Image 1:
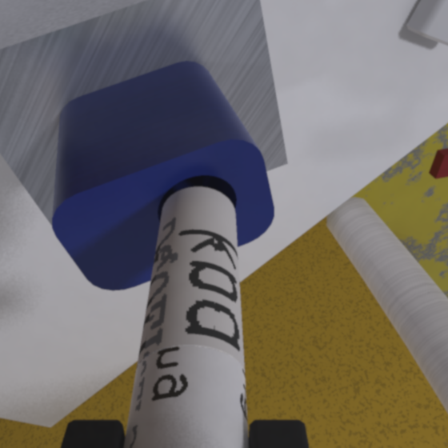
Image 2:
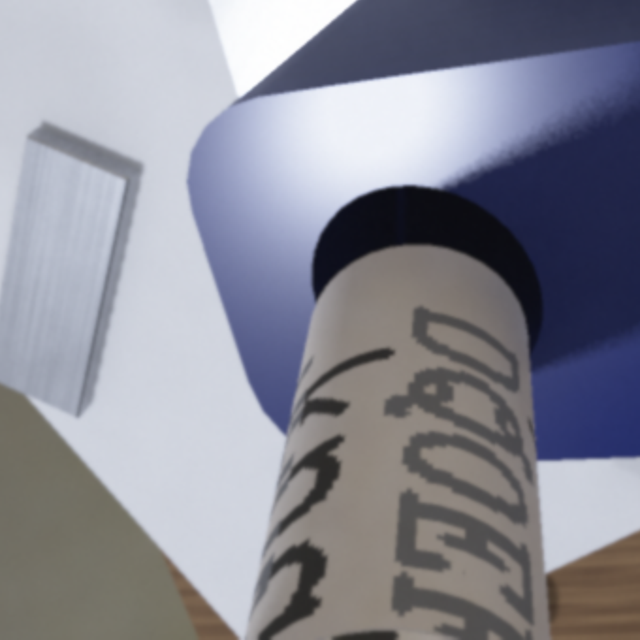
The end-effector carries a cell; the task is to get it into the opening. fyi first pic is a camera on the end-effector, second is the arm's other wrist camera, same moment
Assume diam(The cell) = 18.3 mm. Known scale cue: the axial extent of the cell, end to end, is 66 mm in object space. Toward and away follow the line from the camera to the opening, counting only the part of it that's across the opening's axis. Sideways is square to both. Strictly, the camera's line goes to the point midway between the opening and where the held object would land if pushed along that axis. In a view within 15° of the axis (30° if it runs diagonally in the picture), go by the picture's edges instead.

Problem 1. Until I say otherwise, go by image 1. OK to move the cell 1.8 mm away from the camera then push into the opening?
Not yet. Tilt the cell's back end 15° right and 4° away from the camera, pivoting on its leading end. Then make that move, and guide it straight in.
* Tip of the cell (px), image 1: (198, 214)
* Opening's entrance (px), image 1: (198, 208)
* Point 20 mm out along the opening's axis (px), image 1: (218, 266)
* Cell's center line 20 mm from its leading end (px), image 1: (195, 278)
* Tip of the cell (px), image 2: (418, 338)
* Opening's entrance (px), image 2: (424, 294)
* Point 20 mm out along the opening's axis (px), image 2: (343, 431)
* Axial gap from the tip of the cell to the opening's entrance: 4.3 mm
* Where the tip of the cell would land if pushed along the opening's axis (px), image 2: (433, 312)
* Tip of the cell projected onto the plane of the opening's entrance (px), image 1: (194, 203)

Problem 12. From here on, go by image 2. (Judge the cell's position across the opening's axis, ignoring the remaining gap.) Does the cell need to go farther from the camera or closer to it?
Closer to the camera, by 1.1 mm.
